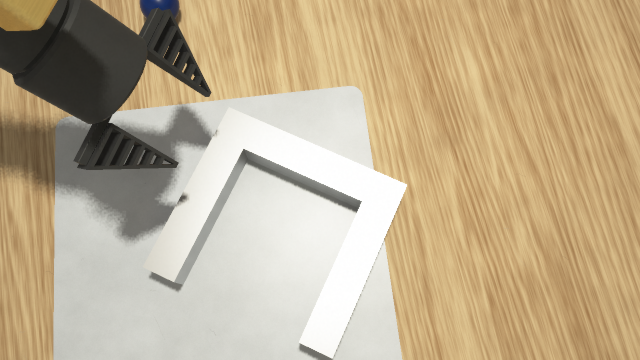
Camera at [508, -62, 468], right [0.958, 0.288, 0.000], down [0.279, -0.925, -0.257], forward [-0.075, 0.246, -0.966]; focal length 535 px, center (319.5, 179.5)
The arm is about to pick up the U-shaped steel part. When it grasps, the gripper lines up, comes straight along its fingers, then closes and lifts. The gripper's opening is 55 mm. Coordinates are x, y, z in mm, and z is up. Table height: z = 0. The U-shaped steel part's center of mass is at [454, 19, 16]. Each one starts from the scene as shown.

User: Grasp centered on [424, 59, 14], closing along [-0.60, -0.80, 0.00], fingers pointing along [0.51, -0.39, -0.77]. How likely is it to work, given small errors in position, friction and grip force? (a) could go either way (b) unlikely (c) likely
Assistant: b

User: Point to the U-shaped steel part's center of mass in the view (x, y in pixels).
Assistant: [287, 211]

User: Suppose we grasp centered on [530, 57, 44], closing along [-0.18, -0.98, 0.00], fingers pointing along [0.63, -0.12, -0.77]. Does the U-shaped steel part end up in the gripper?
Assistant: No.
